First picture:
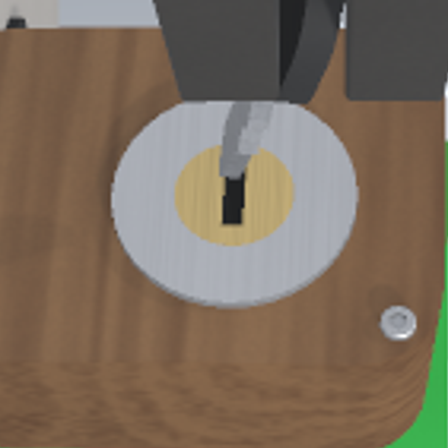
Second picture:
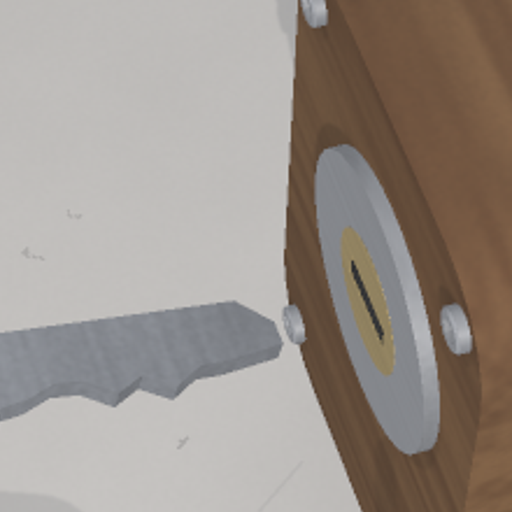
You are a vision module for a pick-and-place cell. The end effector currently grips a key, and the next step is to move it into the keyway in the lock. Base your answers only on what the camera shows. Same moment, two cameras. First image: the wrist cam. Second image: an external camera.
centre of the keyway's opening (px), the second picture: (367, 301)
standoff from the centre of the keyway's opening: 10 mm

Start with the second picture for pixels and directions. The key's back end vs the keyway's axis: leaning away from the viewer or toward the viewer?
toward

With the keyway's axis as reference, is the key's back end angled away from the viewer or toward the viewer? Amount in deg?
toward, 11 degrees
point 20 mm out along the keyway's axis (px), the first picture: (225, 113)
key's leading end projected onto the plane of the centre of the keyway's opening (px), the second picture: (372, 314)
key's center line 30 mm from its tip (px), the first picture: (283, 36)
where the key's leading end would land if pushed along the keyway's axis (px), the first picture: (233, 204)
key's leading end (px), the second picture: (276, 340)
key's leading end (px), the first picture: (229, 168)
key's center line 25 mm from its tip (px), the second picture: (23, 376)
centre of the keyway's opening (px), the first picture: (234, 193)

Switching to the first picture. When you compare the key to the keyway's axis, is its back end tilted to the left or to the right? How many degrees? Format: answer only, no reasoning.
right, 13 degrees

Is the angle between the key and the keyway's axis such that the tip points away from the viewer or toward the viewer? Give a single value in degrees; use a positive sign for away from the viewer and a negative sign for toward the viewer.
2
